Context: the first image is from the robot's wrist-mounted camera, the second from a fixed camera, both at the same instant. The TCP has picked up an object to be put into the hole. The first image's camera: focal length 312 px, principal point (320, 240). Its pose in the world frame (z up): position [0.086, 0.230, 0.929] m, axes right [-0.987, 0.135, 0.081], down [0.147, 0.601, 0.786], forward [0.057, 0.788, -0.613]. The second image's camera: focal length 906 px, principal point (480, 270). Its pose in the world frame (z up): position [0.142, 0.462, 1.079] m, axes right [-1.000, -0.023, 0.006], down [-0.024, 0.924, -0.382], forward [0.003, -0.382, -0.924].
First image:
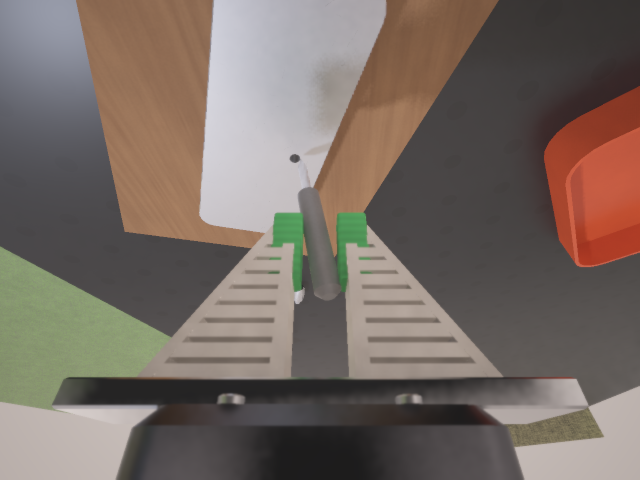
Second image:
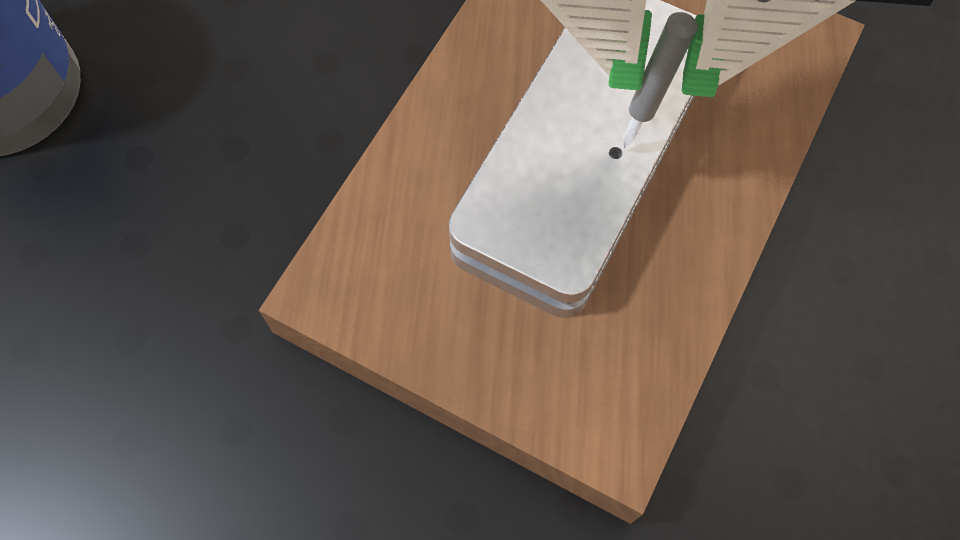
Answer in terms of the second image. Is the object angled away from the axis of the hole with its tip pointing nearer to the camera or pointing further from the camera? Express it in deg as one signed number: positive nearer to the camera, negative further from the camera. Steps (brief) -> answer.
Tip at (624, 147)
50 mm back along its center line: (667, 55)
If it were straight, that would be at (652, 54)
The difference has a component of 3.9 px further from the camera
At about 3.01 px/mm, that's 3.9 / 3.01 = 1.3 mm
Its tail end leans asin(1.3 / 50) = 1° that way, so its tip points nearer to the camera
So: 1
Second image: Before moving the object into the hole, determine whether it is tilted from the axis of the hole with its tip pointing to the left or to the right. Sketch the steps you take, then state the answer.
Tip at (624, 147)
50 mm back along its center line: (667, 55)
If it were straight, that would be at (652, 54)
The difference has a component of 14.8 px to the right
At about 3.67 px/mm, that's 14.8 / 3.67 = 4.0 mm
Its tail end leans asin(4.0 / 50) = 5° that way, so its tip points to the left
So: left
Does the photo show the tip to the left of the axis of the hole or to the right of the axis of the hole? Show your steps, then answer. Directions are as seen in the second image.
Tip at (624, 147), hole at (615, 153)
Gap along the axis ≈ 2.4 mm
Pushed straight in, it lands at (623, 150)
Its miss has a component of 6.9 px to the right
Scale that way ≈ 3.07 px/mm
Offset = 6.9 / 3.07 = 2.2 mm
So: right
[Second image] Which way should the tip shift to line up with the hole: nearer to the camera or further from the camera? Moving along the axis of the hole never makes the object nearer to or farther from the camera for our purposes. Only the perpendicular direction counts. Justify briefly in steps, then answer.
The second image: tip at (624, 147), hole at (615, 153)
The first image: tip at (300, 159), hole at (294, 158)
Let g be the gap along the axis, d the offset away from the second image's camera, and s the offset to the right in the second image
s ≈ 2.2 mm
In the second image it looks 2.6 mm out along the axis: 0.51 g + 0.86 d - 0.01 s = 2.6
In the first image it looks 0.4 mm out along the axis: 0.61 g - 0.79 d + 0.1 s = 0.4
Solving: g = 2.4 mm, d = 1.6 mm
So: nearer
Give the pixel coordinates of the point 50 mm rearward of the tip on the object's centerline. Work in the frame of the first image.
(320, 254)
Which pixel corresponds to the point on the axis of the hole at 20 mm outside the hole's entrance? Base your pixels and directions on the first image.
(296, 190)
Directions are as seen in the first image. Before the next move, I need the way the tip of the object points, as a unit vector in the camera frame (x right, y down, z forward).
[-0.16, -0.77, 0.62]
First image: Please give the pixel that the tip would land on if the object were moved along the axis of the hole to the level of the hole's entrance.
(300, 155)
